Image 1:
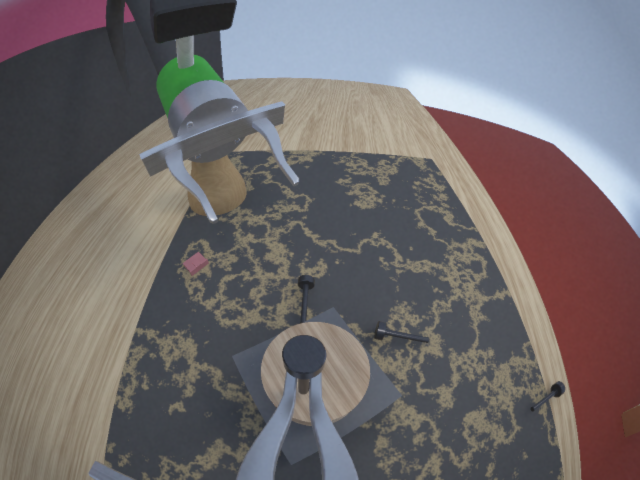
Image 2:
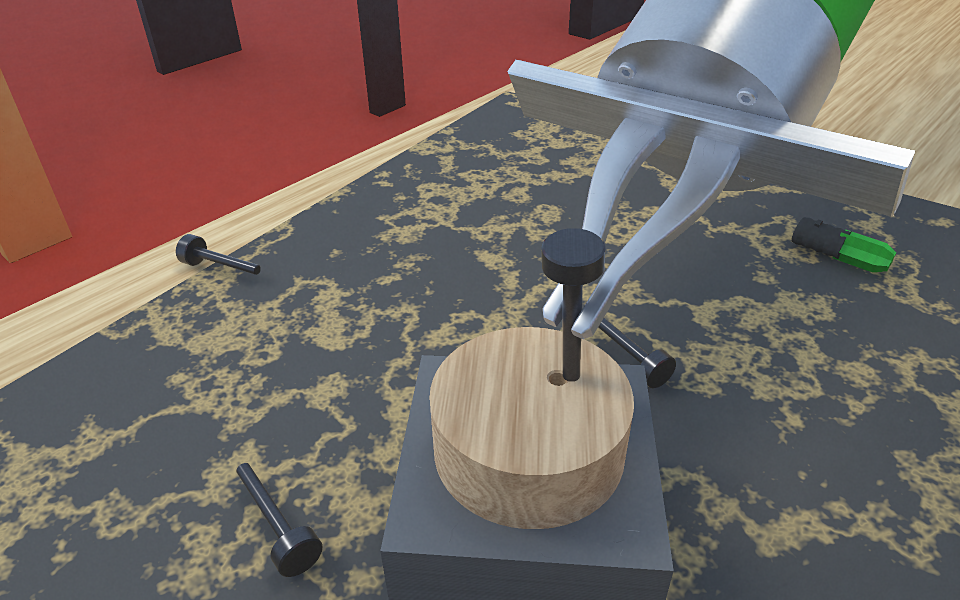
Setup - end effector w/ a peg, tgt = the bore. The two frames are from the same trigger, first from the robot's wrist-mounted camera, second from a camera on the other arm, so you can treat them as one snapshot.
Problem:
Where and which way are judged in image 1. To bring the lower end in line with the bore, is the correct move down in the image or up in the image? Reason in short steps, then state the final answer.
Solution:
Lower end at (303, 390), bore at (309, 386)
Gap along the axis ≈ 0.6 mm
Pushed straight in, it lands at (303, 390)
Its miss has a component of 4.0 px down in the image
Scale that way ≈ 1.9 px/mm
Offset = 4.0 / 1.9 = 2.1 mm
Answer: up
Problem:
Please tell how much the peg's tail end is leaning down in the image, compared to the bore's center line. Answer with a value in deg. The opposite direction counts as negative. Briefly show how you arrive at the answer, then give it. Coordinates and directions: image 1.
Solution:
Lower end at (303, 390)
30 mm back along its center line: (303, 369)
If it were straight, that would be at (302, 373)
The difference has a component of 4.8 px up in the image
At about 2.39 px/mm, that's 4.8 / 2.39 = 2.0 mm
Its tail end leans asin(2.0 / 30) = 4° that way, so its lower end points down in the image
Answer: -4
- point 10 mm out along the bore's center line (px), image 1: (309, 381)
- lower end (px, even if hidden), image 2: (571, 376)
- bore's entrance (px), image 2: (558, 377)
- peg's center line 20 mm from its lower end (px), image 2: (572, 323)
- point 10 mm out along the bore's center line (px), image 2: (559, 351)
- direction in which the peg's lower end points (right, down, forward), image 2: [0.07, 0.76, 0.64]
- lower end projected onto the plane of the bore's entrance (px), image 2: (571, 377)
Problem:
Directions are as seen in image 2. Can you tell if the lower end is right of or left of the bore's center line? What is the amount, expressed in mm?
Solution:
3.6 mm right
